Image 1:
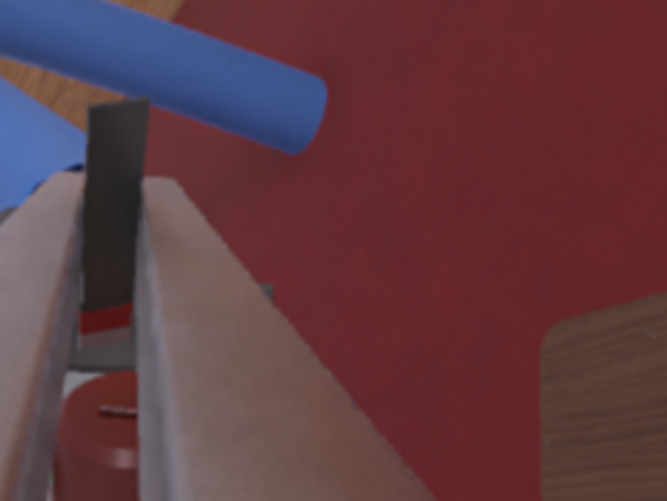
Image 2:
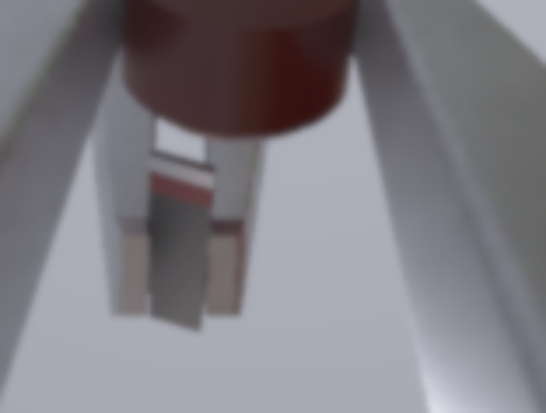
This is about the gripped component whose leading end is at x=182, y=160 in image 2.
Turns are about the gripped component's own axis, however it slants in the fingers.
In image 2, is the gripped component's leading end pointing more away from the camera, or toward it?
Toward
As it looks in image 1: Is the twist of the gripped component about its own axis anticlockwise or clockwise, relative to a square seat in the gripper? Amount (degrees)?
17 degrees anticlockwise
